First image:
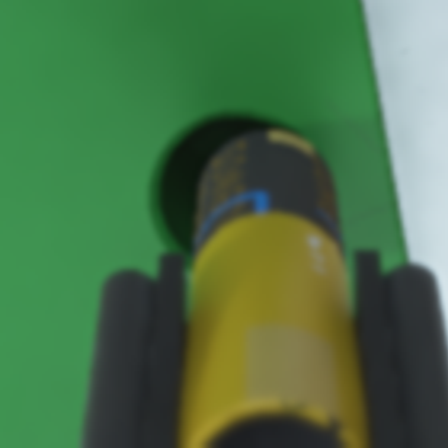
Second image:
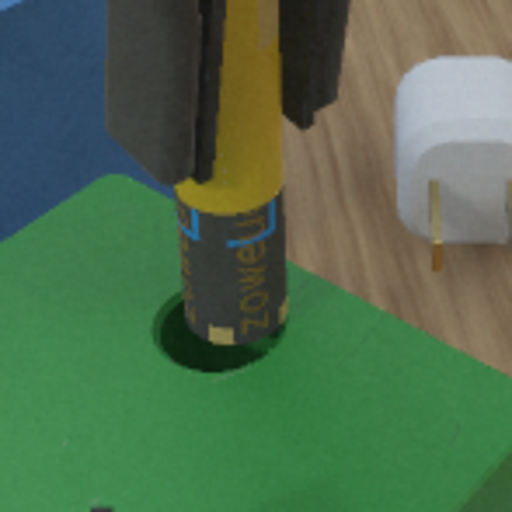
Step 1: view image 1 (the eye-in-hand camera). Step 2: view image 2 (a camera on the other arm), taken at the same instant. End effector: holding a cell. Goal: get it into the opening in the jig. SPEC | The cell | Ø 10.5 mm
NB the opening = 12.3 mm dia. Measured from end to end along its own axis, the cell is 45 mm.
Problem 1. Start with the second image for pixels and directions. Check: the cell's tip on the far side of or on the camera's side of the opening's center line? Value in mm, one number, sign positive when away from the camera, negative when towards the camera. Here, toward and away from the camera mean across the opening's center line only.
+1.4
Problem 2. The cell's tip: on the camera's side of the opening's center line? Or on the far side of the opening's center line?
Far side
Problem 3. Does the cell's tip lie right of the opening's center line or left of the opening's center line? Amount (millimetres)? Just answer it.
1.8 mm right
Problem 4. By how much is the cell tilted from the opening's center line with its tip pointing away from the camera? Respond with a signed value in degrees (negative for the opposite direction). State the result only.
0
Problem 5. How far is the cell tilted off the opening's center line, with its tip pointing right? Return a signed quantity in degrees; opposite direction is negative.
0
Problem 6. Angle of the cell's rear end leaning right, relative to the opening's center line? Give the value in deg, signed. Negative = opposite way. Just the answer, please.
0
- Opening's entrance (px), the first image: (237, 197)
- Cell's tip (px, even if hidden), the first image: (267, 196)
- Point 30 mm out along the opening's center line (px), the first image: (233, 372)
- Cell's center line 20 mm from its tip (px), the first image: (270, 306)
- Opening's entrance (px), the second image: (219, 324)
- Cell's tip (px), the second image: (236, 311)
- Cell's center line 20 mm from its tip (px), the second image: (227, 157)
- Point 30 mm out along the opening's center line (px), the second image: (201, 81)
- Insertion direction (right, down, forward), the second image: [-0.03, 0.84, 0.54]
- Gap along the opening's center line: 0.2 mm
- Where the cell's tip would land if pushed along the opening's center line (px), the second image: (236, 312)
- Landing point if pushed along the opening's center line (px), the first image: (267, 195)
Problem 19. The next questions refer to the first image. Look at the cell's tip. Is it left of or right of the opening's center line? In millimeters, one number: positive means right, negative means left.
+2.3
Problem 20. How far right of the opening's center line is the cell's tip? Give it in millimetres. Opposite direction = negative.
+2.3
